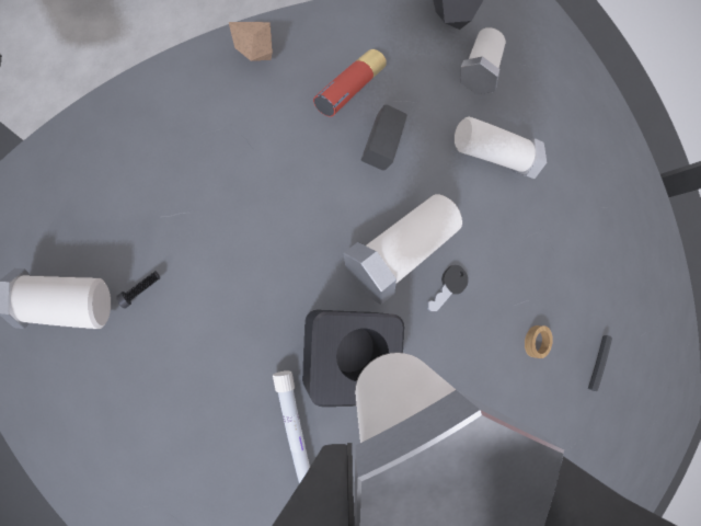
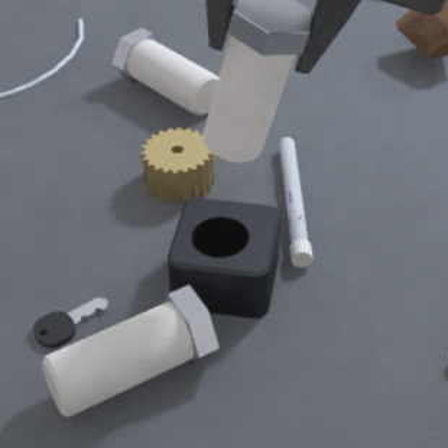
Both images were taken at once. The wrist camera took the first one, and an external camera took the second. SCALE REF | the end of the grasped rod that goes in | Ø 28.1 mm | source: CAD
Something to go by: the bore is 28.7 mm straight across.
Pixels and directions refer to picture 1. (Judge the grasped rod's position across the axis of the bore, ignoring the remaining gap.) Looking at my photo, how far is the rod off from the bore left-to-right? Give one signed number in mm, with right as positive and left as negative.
-6 mm
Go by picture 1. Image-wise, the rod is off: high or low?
Low
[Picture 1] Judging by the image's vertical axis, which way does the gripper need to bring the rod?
Up
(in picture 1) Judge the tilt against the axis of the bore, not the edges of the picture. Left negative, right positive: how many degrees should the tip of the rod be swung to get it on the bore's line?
-15°
